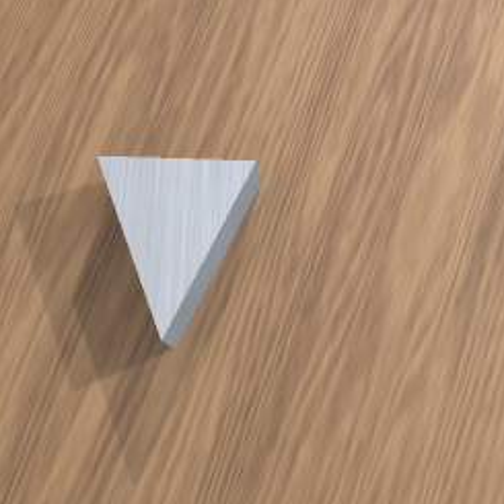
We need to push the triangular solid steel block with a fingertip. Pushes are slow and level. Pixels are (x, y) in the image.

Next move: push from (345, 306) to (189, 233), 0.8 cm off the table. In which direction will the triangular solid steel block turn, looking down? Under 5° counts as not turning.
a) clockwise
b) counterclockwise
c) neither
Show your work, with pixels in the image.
In the image, it goes mostly left.
The center of mass is at (178, 226).
The push's line passes through the center of mass.
Pushing left, through the center of mass, slides it with almost no turn.
Answer: c
